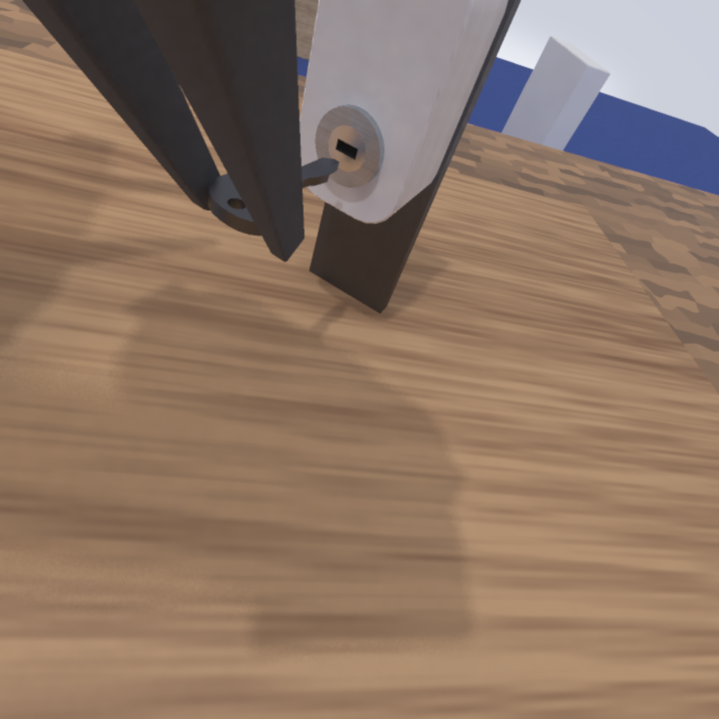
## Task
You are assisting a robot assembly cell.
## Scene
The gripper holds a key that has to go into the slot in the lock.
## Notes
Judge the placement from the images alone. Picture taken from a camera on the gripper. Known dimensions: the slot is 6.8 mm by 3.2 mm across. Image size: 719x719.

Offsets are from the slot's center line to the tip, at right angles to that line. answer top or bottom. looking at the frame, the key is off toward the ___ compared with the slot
bottom

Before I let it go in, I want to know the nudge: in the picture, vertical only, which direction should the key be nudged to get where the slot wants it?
Up

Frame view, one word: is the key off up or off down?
down

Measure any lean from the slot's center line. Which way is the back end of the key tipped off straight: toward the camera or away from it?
The back end is tipped away from the camera.

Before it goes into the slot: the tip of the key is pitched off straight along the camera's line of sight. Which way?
Toward the lens

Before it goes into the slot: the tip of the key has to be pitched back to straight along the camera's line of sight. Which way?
Away from the lens

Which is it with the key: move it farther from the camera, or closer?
Move it closer to the camera, 3 mm.

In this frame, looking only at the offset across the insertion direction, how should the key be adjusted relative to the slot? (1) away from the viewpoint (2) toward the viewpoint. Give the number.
2

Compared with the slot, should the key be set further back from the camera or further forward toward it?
Further forward

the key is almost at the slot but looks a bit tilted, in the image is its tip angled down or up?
its tip is angled down.

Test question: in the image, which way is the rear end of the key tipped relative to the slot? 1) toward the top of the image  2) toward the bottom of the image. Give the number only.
1
